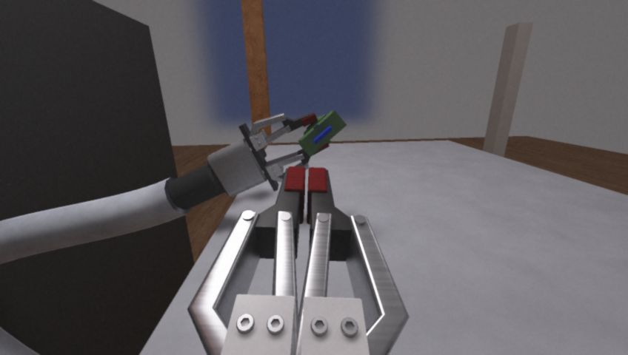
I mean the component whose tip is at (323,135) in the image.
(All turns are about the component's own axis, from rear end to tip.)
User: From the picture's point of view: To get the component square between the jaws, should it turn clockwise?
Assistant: yes
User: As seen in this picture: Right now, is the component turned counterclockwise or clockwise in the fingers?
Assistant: counterclockwise
